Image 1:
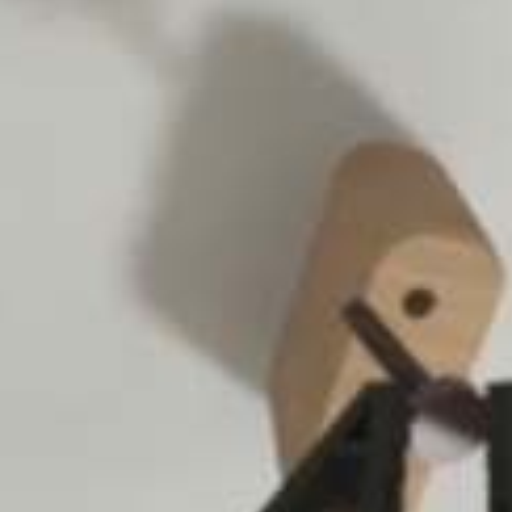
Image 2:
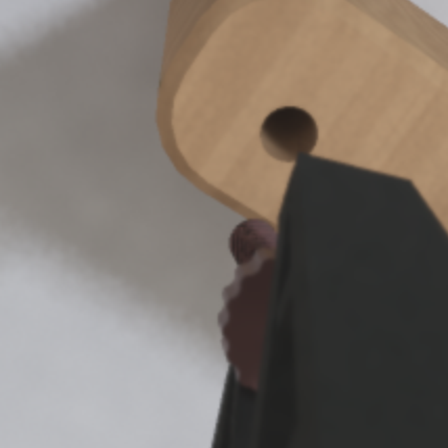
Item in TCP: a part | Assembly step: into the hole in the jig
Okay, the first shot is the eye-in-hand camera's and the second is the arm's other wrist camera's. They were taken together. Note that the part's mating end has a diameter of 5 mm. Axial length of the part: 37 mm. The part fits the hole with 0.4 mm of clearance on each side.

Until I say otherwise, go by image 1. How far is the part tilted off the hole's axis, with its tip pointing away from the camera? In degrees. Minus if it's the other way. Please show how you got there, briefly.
Tip at (355, 312)
30 mm back along its center line: (431, 403)
If it were straight, that would be at (386, 407)
The difference has a component of 15.1 px farther from the camera
At about 6.21 px/mm, that's 15.1 / 6.21 = 2.4 mm
Its back end leans asin(2.4 / 30) = 5° that way, so its tip points closer to the camera
Answer: -5
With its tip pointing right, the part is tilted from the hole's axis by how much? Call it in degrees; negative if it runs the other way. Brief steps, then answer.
Tip at (355, 312)
30 mm back along its center line: (431, 403)
If it were straight, that would be at (386, 407)
The difference has a component of 43.7 px right
At about 7.34 px/mm, that's 43.7 / 7.34 = 6.0 mm
Its back end leans asin(6.0 / 30) = 12° that way, so its tip points left
Answer: -12
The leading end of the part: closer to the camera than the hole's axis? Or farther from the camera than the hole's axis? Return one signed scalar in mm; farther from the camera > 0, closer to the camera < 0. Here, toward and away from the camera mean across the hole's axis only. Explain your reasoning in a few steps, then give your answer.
Image 1: tip at (355, 312), hole at (418, 303)
Image 2: tip at (253, 242), hole at (289, 134)
Let g be the gap along the axis, d the offset away from image 1's camera, and s the offset to the right in image 1
s ≈ -10.0 mm
In image 1 it looks -2.7 mm out along the axis: 0.46 g + 0.88 d + 0.05 s = -2.7
In image 2 it looks -5.5 mm across the axis (right is positive): 0.99 d + 0.14 s = -5.5
Solving: g = 3.1 mm, d = -4.1 mm
Answer: -4.1
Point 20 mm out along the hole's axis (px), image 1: (444, 361)
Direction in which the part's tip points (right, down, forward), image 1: [-0.39, -0.35, 0.85]
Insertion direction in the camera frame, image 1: [-0.18, -0.36, 0.91]
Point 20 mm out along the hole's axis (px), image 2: (302, 203)
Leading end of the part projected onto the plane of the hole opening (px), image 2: (252, 230)
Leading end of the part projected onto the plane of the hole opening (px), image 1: (352, 303)
